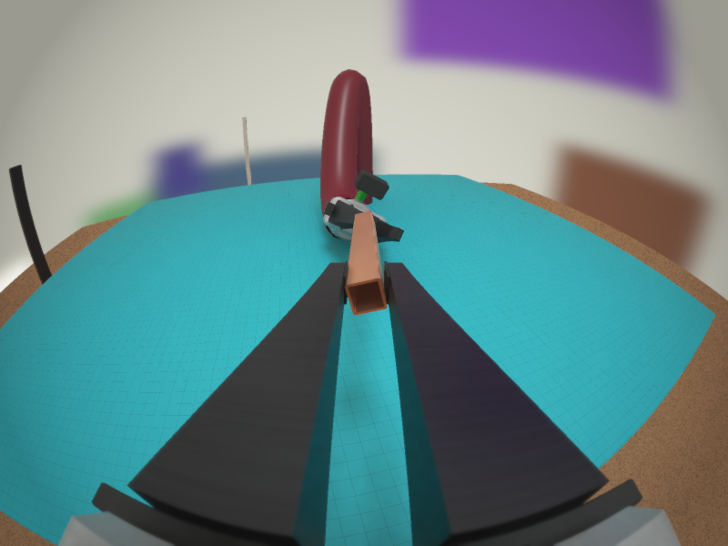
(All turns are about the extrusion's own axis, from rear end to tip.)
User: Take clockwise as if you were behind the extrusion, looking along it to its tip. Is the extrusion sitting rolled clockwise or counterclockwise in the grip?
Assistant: Counterclockwise

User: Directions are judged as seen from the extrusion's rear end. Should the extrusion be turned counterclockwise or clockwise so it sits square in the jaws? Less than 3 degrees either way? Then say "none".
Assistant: Clockwise
